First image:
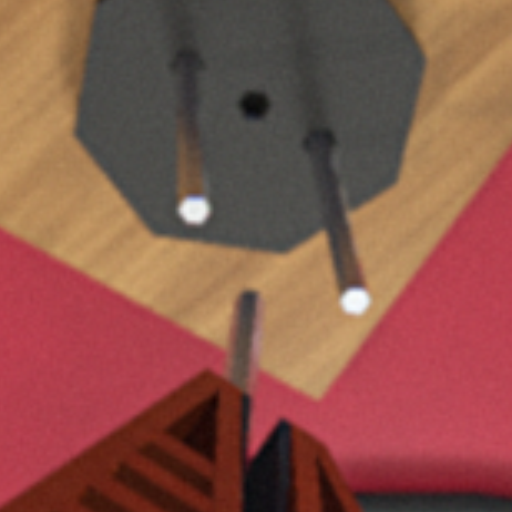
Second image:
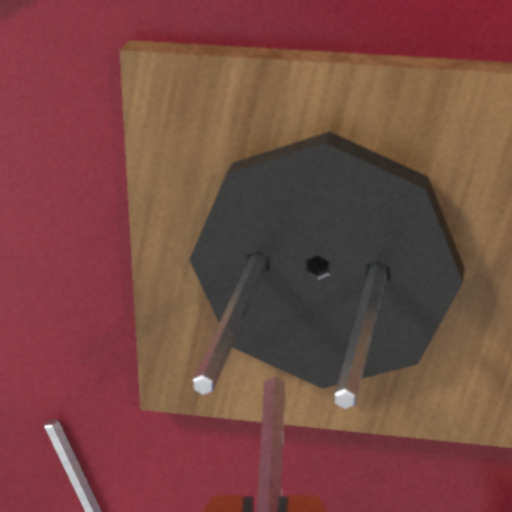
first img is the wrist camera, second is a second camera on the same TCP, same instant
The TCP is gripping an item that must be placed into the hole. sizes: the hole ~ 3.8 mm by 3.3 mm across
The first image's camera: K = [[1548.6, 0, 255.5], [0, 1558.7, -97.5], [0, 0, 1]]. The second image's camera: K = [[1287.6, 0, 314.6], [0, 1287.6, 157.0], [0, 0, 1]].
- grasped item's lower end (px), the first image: (249, 301)
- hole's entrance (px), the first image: (254, 104)
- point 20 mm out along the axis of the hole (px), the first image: (265, 180)
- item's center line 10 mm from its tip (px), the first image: (244, 346)
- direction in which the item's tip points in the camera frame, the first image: [0.05, -0.15, 0.99]
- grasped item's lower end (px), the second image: (274, 385)
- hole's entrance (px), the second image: (317, 267)
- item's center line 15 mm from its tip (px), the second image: (271, 461)
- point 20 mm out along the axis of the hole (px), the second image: (295, 331)
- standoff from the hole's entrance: 40 mm
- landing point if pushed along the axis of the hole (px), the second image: (324, 246)
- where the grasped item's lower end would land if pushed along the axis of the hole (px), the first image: (230, 125)
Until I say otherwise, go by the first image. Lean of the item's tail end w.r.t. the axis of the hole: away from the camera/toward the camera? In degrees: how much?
9° toward
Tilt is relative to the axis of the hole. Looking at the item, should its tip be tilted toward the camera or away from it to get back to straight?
toward
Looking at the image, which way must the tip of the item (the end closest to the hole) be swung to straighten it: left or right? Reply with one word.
left
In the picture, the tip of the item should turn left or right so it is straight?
left
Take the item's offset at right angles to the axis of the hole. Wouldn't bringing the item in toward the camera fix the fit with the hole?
Yes
